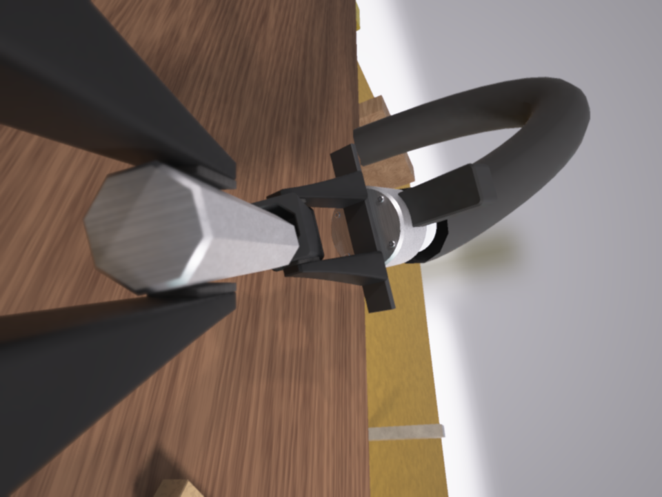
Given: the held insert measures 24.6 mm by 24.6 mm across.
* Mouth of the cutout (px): (272, 230)
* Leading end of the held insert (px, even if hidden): (272, 242)
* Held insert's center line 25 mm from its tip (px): (259, 241)
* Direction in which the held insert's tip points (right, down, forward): [0.07, -0.01, 1.00]
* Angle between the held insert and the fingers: 8°
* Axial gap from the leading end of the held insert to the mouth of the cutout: 13.3 mm
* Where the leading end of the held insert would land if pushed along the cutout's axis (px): (278, 244)
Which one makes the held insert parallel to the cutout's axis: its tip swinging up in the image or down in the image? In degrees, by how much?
3° down
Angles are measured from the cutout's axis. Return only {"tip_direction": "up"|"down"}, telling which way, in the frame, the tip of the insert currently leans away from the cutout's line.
{"tip_direction": "up"}
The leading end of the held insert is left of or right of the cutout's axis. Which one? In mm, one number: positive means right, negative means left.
+3.5
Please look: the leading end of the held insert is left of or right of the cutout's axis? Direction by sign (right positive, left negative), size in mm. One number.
+3.5
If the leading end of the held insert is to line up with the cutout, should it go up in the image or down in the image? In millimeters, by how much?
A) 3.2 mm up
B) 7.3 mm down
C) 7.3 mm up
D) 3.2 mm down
C
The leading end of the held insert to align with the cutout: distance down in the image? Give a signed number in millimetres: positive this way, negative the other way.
-7.3
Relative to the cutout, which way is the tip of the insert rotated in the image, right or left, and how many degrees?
Left, 2 degrees
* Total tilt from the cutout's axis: 3°
